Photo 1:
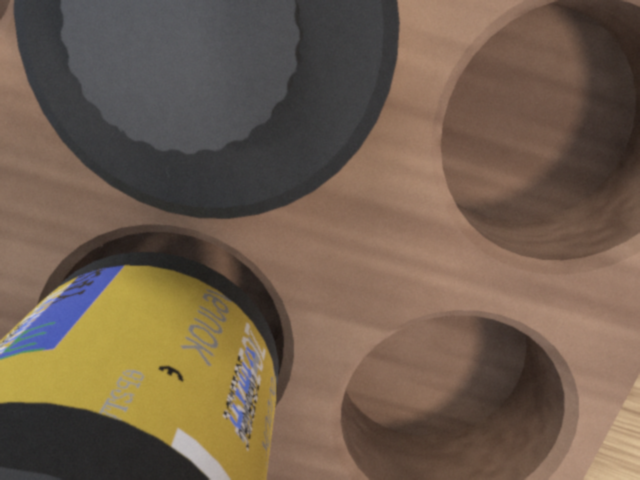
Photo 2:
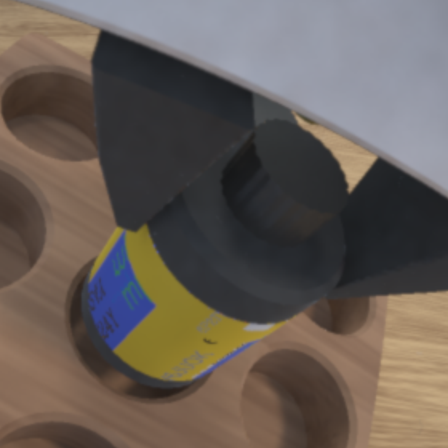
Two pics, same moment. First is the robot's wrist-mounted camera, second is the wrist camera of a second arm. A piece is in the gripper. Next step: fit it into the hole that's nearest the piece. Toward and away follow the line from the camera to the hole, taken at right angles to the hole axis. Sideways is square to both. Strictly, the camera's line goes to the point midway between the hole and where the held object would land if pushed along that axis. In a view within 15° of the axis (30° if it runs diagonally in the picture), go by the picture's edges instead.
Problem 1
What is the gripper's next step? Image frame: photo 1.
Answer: It's lined up and straight, so guide it straight in.
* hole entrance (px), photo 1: (164, 347)
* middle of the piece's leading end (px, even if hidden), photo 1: (158, 361)
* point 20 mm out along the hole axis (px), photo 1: (133, 411)
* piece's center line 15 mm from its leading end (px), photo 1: (134, 410)
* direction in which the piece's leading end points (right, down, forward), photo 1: [0.00, -0.32, 0.95]
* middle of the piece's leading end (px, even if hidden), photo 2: (154, 315)
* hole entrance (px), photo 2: (146, 321)
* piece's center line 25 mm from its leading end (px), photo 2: (195, 273)
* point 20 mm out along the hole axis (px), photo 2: (177, 291)
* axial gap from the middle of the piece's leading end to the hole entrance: 4.8 mm
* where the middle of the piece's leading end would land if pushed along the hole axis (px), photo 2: (147, 321)
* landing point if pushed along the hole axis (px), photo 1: (165, 347)
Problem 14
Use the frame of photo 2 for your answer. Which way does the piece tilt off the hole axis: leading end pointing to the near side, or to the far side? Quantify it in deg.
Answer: 0°
